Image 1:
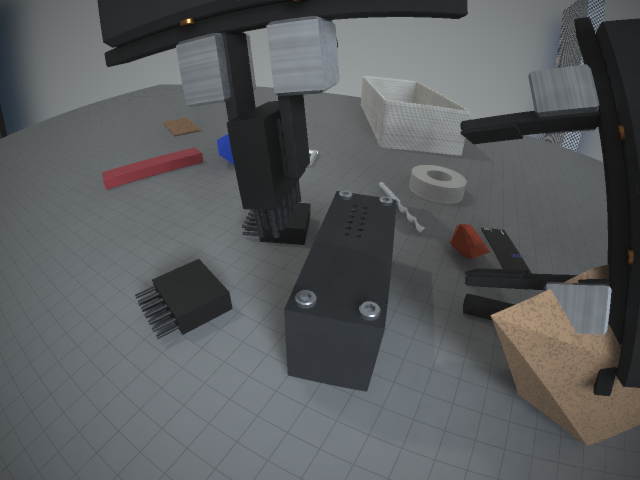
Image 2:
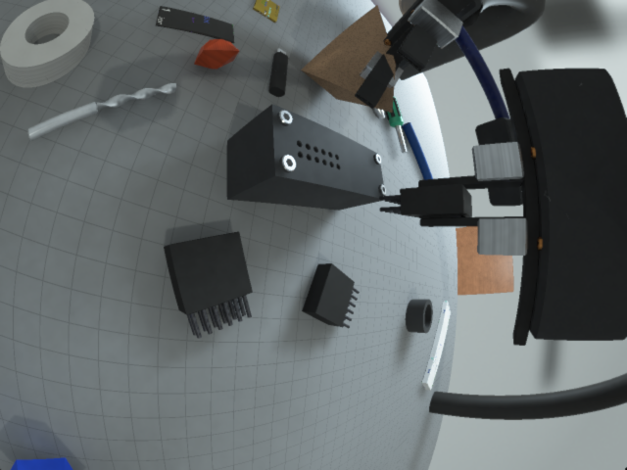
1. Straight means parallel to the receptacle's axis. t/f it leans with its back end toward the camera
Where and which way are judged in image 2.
true

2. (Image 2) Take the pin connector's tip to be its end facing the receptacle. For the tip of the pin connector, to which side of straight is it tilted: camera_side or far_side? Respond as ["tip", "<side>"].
["tip", "far_side"]

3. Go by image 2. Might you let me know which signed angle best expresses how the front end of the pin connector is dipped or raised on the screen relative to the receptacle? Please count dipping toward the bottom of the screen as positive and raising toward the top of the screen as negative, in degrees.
-6.7°

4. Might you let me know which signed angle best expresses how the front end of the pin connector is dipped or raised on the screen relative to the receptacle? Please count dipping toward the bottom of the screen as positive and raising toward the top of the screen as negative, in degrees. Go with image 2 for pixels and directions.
-6.7°

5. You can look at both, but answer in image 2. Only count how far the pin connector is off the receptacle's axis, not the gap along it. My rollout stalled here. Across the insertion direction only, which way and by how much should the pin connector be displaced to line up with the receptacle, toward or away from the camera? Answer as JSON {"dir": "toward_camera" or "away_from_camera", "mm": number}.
{"dir": "toward_camera", "mm": 24.3}

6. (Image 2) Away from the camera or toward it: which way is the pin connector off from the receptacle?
away

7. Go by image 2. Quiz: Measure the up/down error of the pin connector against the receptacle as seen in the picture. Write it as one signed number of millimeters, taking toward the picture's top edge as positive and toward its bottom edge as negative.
-32.3 mm
